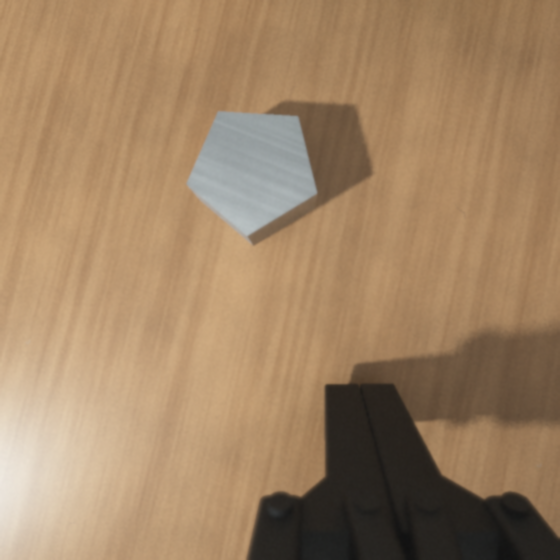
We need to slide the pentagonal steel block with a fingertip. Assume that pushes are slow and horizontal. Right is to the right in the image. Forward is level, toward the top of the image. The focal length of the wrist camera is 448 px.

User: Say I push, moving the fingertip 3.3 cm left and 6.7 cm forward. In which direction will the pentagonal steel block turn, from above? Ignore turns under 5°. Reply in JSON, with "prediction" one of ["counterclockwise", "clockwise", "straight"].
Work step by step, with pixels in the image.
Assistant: The push goes from (358, 408) to (243, 174).
In the image, it goes mostly up.
The center of mass is at (256, 177).
The push's line passes left of the center of mass.
Pushing up, left of the center of mass, turns it clockwise.
Answer: {"prediction": "clockwise"}
